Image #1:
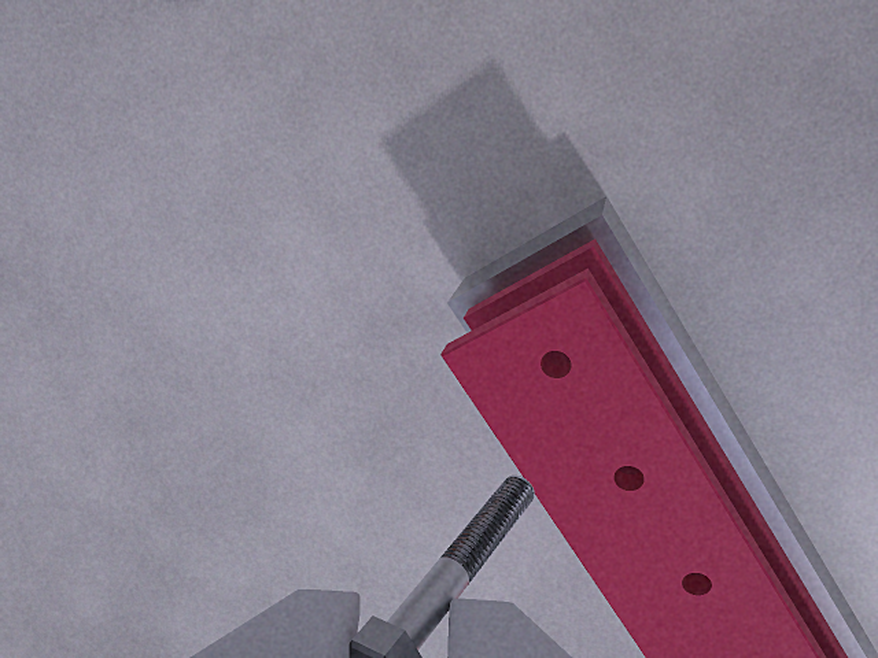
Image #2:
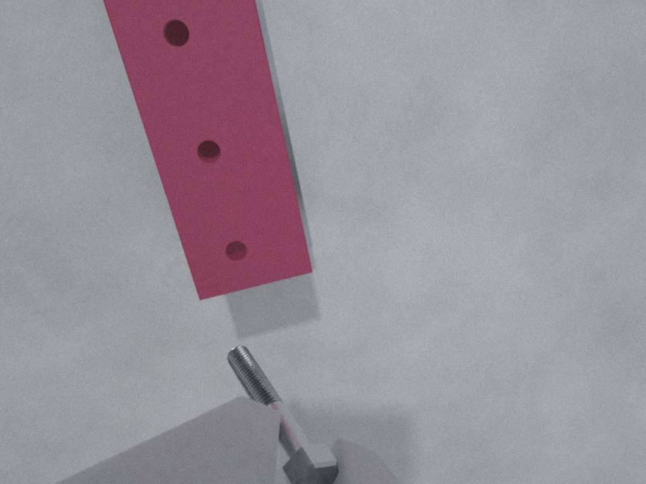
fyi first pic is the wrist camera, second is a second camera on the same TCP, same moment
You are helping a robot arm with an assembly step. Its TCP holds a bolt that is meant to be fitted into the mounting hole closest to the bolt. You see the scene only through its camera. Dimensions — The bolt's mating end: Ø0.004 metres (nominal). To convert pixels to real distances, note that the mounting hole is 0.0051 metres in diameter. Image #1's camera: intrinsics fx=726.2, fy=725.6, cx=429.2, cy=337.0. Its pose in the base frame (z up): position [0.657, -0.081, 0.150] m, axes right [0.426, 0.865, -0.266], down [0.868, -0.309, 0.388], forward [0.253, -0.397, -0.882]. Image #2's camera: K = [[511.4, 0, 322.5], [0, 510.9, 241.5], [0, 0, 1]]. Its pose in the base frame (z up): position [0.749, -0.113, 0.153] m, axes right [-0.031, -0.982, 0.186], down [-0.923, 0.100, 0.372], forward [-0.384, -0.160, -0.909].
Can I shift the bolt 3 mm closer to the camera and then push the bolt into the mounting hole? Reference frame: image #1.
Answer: No. That move goes the wrong way. Tilt the bolt's back end 16° right and 8° closer to the camera, pivoting on its tip. Move the bolt 3 mm farther from the camera. Then guide it straight in.
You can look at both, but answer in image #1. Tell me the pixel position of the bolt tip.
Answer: (520, 488)
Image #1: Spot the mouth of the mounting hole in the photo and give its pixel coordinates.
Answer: (555, 364)
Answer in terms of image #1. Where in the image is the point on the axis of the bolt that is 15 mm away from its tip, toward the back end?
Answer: (453, 571)
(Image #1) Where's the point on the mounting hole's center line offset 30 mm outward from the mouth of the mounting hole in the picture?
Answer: (529, 461)
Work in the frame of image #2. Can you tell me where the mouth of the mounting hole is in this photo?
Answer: (236, 251)
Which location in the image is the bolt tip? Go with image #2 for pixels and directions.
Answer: (237, 354)
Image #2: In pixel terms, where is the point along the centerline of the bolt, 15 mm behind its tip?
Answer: (273, 411)
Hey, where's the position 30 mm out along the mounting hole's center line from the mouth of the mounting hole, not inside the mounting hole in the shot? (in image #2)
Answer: (241, 313)
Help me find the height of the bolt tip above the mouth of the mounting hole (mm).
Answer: 40
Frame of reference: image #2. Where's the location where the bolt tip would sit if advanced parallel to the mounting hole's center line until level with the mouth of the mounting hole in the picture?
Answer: (231, 259)
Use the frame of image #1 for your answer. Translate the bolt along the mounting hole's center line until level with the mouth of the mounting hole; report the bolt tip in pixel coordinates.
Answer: (557, 350)
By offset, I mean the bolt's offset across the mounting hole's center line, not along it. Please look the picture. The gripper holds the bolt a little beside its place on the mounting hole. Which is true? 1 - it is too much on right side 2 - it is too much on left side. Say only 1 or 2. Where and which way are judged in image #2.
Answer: 2
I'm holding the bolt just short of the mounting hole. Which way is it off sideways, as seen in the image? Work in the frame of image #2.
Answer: Left.
